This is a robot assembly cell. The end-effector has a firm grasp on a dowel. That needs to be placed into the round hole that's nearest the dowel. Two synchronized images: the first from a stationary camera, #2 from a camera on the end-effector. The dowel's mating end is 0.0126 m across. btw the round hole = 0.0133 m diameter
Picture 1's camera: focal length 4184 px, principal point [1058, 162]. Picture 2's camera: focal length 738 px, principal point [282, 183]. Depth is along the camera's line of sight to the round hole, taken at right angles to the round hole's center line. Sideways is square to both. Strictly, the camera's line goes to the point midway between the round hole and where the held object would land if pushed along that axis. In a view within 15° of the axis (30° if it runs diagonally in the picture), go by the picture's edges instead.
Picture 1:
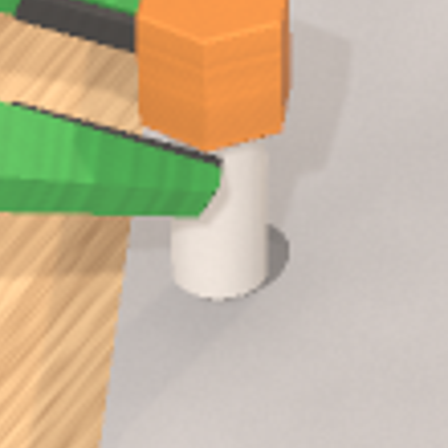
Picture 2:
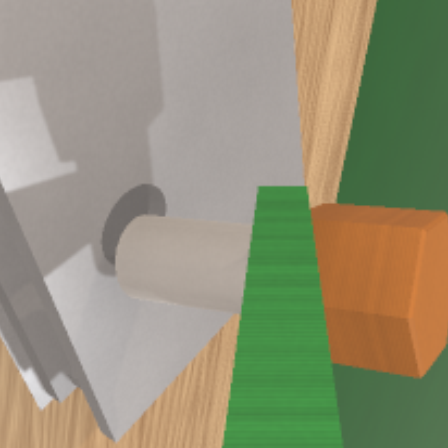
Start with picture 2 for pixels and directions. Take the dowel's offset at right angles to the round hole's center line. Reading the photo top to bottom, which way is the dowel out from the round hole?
Toward the bottom
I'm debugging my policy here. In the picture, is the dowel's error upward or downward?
Downward
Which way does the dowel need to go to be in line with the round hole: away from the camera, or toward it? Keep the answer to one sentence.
It needs to go toward the camera.
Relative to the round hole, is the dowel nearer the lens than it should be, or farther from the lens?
Farther
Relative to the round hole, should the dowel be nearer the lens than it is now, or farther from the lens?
Nearer
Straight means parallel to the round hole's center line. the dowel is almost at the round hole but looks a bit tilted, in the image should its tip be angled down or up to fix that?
its tip should be angled up.
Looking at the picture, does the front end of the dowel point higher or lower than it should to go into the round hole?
lower
